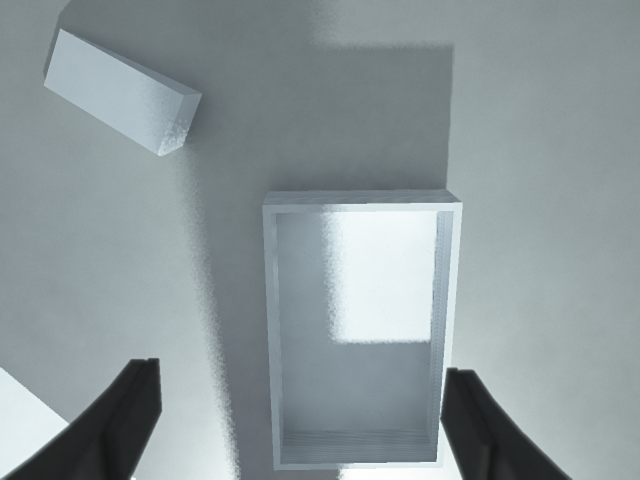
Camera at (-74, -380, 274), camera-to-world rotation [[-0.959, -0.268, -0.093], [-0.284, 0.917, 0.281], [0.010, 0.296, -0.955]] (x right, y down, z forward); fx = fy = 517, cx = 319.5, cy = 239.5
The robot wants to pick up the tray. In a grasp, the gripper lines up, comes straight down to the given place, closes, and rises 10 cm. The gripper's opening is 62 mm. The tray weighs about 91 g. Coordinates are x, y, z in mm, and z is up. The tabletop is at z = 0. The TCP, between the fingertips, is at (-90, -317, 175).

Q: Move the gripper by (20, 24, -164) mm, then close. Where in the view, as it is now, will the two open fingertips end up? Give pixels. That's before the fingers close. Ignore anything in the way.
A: (202, 239) and (319, 244)

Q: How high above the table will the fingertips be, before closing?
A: 10 mm

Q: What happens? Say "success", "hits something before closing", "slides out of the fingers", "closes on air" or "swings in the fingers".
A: success

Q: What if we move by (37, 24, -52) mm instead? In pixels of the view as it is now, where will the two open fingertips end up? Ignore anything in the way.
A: (78, 327) and (272, 333)
